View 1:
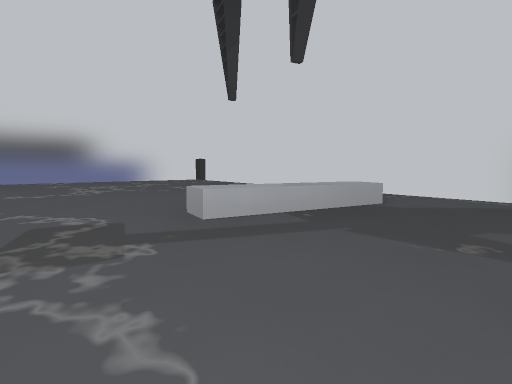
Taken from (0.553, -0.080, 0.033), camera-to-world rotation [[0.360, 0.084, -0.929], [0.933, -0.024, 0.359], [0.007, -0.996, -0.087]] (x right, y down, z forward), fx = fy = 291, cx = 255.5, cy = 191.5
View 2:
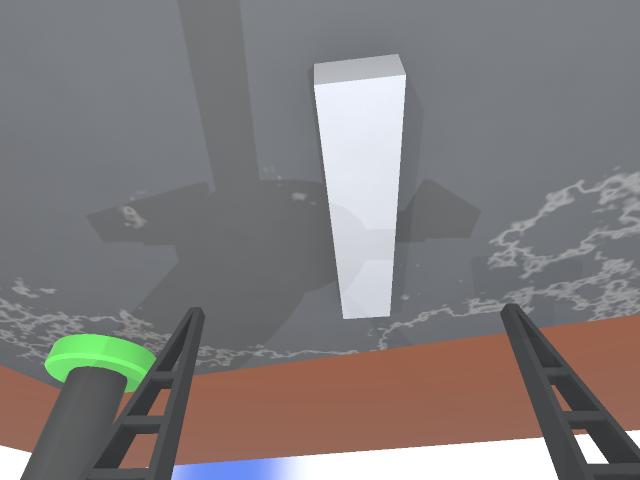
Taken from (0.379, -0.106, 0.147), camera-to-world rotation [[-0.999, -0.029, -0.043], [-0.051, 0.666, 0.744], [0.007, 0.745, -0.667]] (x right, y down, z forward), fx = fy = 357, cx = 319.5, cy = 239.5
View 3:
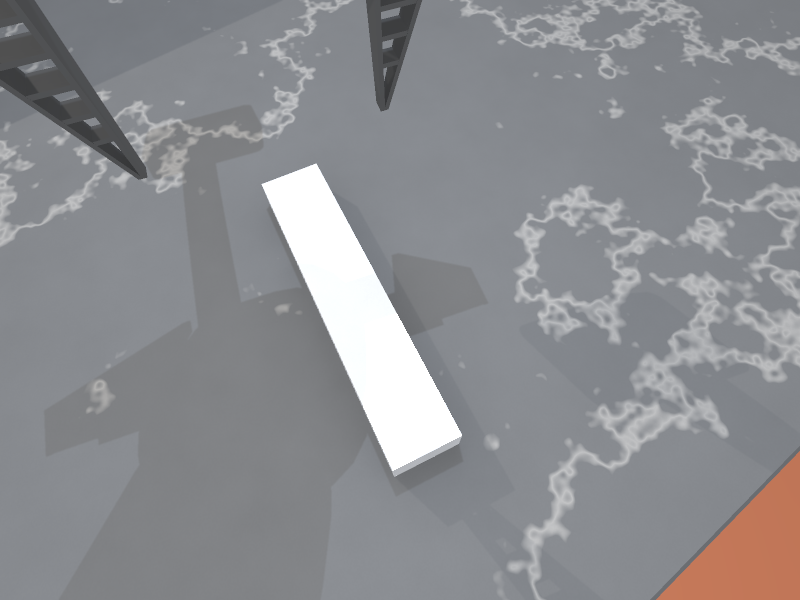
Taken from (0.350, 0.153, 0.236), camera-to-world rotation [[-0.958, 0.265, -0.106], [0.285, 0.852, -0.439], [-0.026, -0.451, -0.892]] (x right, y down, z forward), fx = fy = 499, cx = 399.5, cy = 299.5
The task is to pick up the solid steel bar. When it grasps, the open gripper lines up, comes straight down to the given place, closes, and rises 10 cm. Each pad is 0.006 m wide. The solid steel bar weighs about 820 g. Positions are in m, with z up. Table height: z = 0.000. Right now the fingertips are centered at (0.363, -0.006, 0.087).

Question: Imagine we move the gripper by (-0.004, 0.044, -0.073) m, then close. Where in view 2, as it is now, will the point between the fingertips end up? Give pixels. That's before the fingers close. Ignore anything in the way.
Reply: (342, 235)

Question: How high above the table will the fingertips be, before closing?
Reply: 0.015 m

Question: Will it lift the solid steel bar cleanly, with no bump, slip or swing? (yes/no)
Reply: yes

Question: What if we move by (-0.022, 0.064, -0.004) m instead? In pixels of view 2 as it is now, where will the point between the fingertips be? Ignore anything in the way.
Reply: (382, 374)

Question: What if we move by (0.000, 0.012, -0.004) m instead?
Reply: (348, 317)

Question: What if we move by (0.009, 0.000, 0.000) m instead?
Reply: (324, 309)

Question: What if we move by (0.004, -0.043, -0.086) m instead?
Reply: (341, 61)
